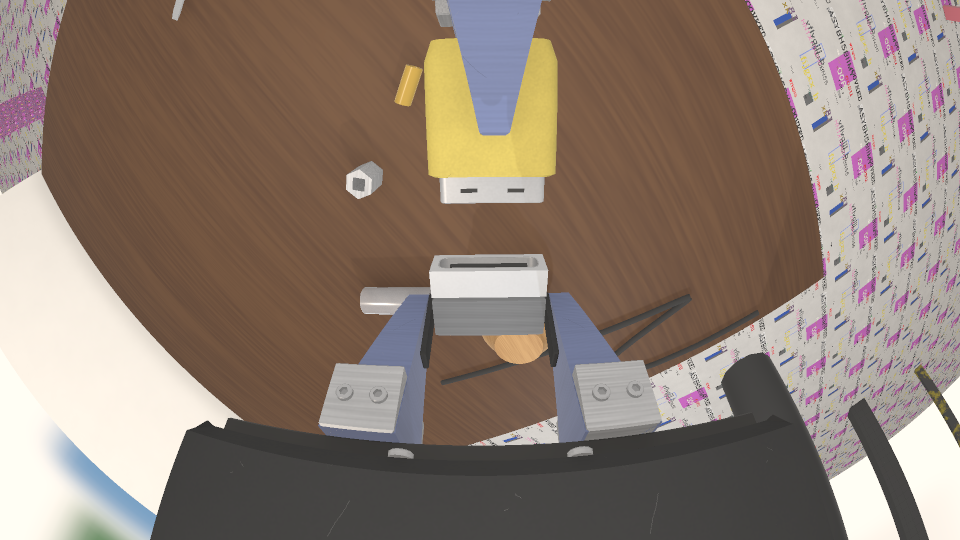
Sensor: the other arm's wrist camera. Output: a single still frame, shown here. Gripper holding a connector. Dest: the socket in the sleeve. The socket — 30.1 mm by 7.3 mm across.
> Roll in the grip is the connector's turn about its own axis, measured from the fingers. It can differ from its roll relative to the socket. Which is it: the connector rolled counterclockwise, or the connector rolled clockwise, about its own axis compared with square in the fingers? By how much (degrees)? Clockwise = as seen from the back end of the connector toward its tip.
clockwise, 3°
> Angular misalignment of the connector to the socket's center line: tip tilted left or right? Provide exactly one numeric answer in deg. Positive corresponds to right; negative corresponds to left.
0
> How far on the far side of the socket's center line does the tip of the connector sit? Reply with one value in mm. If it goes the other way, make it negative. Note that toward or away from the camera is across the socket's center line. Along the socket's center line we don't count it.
+2
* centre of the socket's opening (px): (488, 262)
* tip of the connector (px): (492, 200)
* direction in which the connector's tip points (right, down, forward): [0.01, 0.90, 0.44]
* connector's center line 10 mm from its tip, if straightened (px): (491, 166)
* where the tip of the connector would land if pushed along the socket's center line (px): (492, 260)
